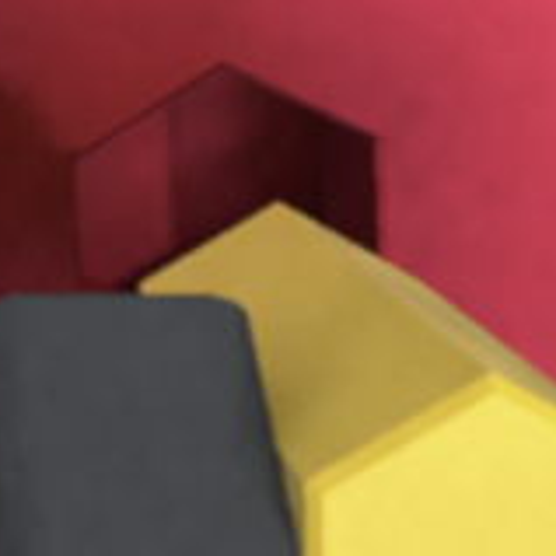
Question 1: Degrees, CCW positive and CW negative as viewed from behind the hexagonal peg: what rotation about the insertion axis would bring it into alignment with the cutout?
3°
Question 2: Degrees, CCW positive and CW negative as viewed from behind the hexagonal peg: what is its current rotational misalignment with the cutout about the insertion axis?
-3°
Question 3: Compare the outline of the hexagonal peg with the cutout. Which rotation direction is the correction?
Counterclockwise
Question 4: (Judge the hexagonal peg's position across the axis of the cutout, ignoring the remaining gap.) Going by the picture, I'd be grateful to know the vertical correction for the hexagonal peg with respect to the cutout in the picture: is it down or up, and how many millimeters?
Up, 2.9 mm
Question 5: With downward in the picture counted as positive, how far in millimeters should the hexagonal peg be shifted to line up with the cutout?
-2.9 mm
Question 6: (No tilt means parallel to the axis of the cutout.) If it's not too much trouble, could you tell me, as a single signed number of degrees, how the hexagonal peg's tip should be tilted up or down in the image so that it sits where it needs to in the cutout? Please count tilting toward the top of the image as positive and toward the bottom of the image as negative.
+7°
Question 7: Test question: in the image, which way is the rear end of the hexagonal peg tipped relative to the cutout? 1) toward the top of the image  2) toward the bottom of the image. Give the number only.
1
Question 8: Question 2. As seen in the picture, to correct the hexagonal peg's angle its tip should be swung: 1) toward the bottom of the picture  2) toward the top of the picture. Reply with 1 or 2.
2
